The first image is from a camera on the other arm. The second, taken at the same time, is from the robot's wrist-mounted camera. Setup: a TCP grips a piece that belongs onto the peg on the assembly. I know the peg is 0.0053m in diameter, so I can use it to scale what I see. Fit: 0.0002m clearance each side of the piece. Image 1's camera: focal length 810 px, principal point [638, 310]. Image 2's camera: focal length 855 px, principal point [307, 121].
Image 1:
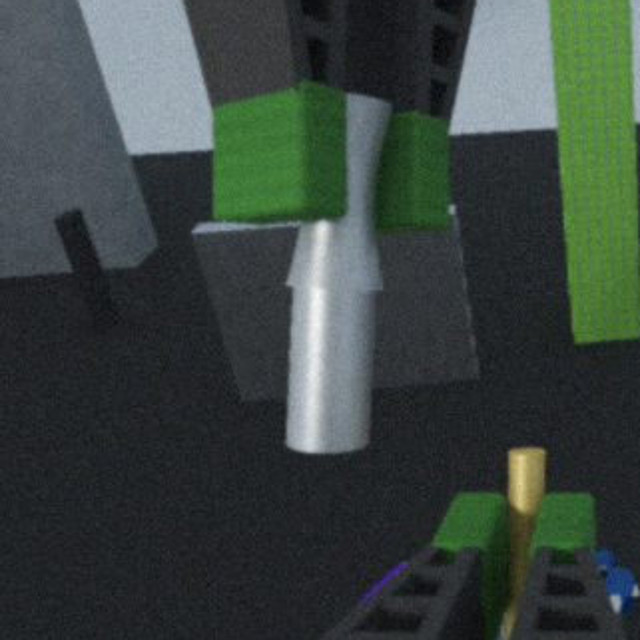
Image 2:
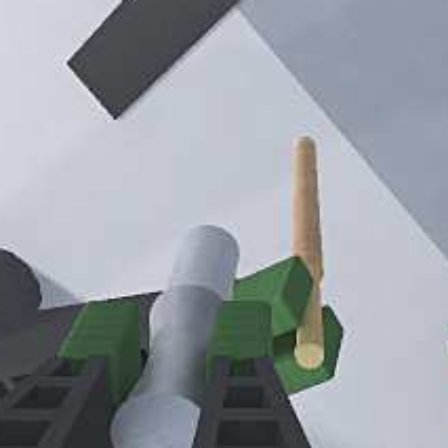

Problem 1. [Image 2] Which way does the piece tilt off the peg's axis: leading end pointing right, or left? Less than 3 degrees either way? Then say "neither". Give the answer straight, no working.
neither
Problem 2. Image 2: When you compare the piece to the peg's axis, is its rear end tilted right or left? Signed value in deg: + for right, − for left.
-1
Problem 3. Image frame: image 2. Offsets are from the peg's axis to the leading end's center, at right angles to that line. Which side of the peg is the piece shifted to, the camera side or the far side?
The camera side, 20 mm.
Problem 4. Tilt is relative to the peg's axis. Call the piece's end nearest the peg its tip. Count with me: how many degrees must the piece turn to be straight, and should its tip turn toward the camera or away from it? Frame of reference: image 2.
4 degrees, away from the camera.
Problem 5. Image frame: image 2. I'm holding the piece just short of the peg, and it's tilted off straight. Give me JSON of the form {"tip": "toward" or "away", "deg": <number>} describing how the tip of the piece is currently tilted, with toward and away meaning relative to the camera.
{"tip": "toward", "deg": 4}
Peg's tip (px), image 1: [527, 451]
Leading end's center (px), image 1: [328, 444]
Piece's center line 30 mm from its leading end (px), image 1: [338, 237]
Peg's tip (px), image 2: [309, 356]
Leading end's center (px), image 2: [208, 252]
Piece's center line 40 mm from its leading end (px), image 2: [173, 389]
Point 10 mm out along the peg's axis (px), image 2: [310, 385]
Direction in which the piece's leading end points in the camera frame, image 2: [0.01, -0.33, 0.95]
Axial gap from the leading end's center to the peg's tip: 1 mm
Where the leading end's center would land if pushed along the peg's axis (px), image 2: [209, 249]
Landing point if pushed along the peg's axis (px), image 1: [328, 453]
